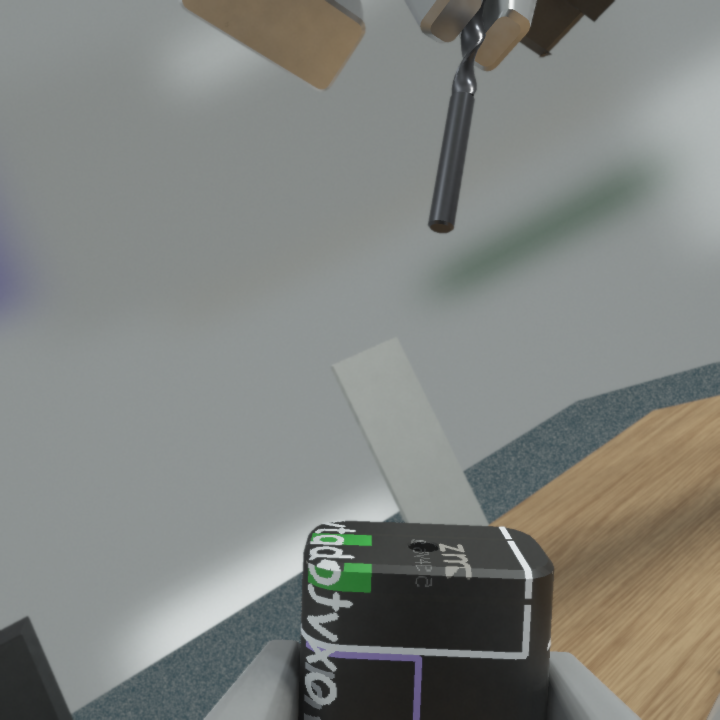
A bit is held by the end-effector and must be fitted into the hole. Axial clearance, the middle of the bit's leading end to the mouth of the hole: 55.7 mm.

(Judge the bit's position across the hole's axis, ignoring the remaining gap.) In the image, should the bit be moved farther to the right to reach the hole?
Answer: No
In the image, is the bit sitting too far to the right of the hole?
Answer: Yes
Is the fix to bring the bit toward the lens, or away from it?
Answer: Away from the lens, 1.9 mm.
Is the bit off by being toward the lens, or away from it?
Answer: Toward the lens, 1.9 mm.
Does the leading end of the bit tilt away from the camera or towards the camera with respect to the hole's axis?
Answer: Towards
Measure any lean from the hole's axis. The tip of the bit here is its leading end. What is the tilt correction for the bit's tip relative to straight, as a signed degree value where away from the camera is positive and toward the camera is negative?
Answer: +18°
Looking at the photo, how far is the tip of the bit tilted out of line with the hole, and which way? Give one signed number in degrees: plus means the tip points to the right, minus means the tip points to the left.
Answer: -7°
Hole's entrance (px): (423, 545)
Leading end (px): (440, 228)
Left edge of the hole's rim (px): (408, 544)
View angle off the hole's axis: 70 degrees
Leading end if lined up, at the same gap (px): (436, 230)
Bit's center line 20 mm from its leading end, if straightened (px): (445, 108)
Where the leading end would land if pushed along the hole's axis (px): (427, 550)
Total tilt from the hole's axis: 19 degrees
